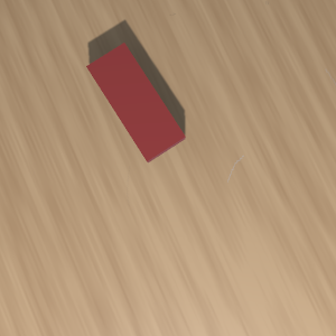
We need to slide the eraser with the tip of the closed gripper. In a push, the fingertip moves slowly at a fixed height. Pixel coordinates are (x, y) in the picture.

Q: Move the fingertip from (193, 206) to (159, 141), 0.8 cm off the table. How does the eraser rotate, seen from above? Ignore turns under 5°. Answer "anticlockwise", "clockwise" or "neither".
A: neither
